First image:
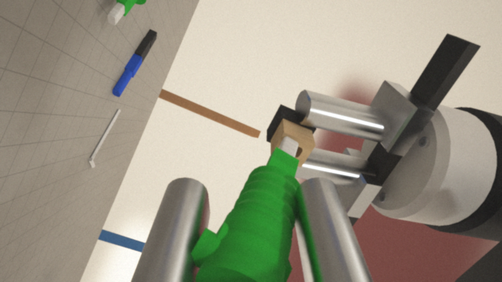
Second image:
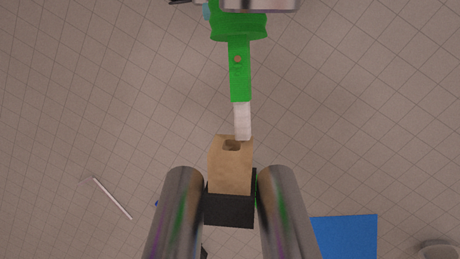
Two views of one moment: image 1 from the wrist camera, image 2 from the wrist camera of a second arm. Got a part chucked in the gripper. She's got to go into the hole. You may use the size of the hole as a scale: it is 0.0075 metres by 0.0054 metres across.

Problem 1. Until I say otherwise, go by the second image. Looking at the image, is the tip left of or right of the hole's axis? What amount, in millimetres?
3.4 mm right
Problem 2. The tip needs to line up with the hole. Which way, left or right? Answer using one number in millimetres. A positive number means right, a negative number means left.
-3.4
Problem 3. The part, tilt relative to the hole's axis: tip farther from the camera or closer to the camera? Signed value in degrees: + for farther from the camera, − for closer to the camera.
-13
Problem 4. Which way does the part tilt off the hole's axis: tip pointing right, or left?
Right
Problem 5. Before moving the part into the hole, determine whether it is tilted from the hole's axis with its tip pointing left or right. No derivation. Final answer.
Right
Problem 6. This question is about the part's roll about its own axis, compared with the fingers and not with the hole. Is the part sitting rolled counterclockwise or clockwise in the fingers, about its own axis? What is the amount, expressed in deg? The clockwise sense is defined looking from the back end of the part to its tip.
26° clockwise
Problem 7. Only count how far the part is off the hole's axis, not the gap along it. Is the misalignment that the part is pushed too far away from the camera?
Yes
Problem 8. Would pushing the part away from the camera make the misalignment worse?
Yes
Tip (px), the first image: (289, 143)
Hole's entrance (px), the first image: (292, 150)
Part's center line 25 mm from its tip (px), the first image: (276, 179)
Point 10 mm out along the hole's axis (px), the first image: (294, 164)
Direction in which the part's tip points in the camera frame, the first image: [0.29, -0.48, 0.83]
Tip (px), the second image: (243, 138)
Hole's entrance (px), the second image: (231, 144)
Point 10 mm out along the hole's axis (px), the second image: (232, 113)
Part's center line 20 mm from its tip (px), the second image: (240, 71)
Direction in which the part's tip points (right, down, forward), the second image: [0.05, 0.98, 0.19]
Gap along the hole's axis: 0.9 mm
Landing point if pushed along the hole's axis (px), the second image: (243, 141)
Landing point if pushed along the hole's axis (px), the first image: (289, 142)
